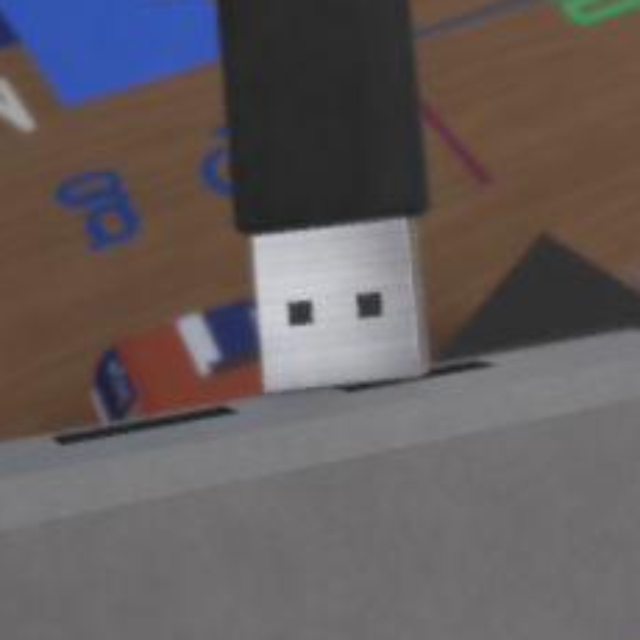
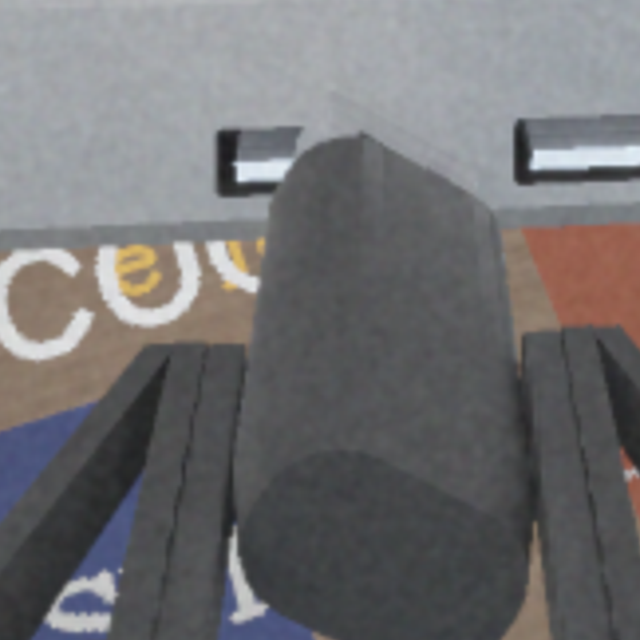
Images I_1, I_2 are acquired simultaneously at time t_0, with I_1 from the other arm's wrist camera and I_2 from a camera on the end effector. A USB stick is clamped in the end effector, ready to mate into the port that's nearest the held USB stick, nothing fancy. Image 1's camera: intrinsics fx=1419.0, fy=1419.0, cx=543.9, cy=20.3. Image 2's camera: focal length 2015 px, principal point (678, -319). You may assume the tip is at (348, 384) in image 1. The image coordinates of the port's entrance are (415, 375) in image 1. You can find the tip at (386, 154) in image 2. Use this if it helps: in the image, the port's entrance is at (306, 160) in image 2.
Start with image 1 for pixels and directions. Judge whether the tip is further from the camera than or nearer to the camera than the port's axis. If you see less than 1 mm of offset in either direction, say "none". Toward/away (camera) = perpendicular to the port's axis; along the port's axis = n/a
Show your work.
Image 1: tip at (348, 384), port at (415, 375)
Image 2: tip at (386, 154), port at (306, 160)
Let g be the gap along the axis, d the offset away from image 1's camera, and s the offset to the right in image 1
s ≈ -5.1 mm
In image 1 it looks 0.0 mm out along the axis: 0.99 g + 0.13 d = 0.0
In image 2 it looks -0.4 mm out along the axis: 0.33 g + 0.9 d - 0.29 s = -0.4
Solving: g = 0.3 mm, d = -2.2 mm
Answer: nearer

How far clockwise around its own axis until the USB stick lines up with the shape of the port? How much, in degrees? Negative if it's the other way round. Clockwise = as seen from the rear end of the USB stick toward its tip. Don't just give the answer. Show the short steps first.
Across its tip, its midline runs from (271, 392) to (426, 375)
Matched to the port, that would run from (271, 395) to (421, 372)
So it's rolled about 32° clockwise
Answer: -32

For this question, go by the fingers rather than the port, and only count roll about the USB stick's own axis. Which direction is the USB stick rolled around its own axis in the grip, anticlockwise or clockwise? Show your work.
Across its tip, its midline runs from (271, 392) to (426, 375)
Square in the fingers, that would run from (271, 395) to (421, 372)
So it's rolled about 32° clockwise
Answer: clockwise

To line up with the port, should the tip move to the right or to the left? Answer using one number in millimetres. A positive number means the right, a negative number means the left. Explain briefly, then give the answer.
Tip at (348, 384), port at (415, 375)
Gap along the axis ≈ 0.3 mm
Pushed straight in, it lands at (348, 388)
Its miss has a component of 67.2 px to the left
Scale that way ≈ 13.16 px/mm
Offset = 67.2 / 13.16 = 5.1 mm
Answer: 5.1

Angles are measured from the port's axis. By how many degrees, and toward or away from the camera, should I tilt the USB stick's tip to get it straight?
4 degrees, away from the camera.

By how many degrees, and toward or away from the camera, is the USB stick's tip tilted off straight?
4 degrees, toward the camera.

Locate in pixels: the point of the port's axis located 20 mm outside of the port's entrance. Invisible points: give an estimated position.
(389, 119)

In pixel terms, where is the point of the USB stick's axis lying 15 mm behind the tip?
(330, 186)

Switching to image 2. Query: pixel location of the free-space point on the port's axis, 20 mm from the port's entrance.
(301, 273)

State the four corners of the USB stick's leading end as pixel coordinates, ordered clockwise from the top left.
(329, 86), (477, 168), (443, 221), (295, 140)

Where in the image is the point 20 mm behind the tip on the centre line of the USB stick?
(386, 285)

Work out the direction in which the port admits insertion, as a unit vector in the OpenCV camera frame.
[-0.17, -0.10, 0.98]

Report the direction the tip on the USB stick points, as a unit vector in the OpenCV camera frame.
[-0.14, -0.16, 0.98]

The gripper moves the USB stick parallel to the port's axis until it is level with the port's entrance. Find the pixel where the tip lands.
(386, 153)

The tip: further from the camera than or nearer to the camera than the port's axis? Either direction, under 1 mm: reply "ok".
ok
